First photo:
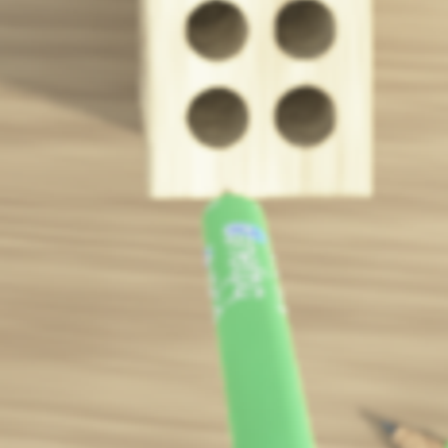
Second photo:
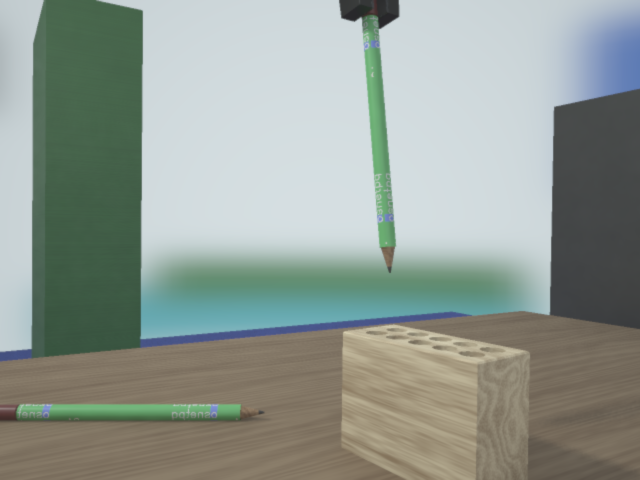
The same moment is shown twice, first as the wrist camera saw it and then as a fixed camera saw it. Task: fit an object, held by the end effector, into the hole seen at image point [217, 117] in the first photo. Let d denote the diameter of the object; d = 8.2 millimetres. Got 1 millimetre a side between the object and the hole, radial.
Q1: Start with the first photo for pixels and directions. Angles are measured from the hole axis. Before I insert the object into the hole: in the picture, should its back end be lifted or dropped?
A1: Lifted

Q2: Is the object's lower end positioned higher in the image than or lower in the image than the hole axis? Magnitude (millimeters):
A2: 5.6 mm lower

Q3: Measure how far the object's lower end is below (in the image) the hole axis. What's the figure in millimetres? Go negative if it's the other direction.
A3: 5.6
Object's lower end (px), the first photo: (226, 190)
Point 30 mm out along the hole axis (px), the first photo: (230, 154)
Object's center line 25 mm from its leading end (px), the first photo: (238, 254)
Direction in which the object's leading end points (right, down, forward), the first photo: [0.08, -0.33, 0.94]
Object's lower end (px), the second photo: (389, 272)
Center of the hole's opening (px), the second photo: (396, 329)
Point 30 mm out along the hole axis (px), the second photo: (397, 267)
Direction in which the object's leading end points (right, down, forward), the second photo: [0.07, 0.99, -0.09]
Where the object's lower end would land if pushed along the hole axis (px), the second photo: (389, 328)
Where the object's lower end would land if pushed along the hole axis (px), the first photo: (215, 154)

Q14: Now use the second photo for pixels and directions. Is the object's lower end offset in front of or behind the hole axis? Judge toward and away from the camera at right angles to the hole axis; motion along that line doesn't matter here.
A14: Behind
